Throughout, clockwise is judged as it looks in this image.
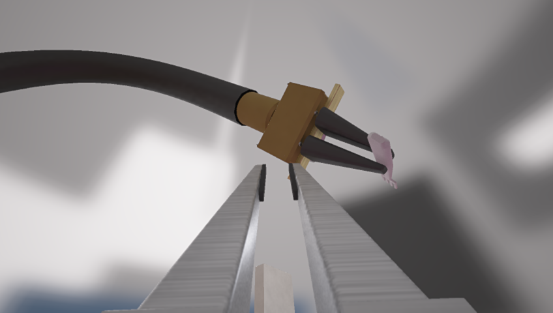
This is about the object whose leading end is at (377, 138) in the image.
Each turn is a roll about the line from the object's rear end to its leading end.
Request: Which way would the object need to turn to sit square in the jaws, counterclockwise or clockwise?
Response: counterclockwise

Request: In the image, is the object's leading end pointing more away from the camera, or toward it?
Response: toward
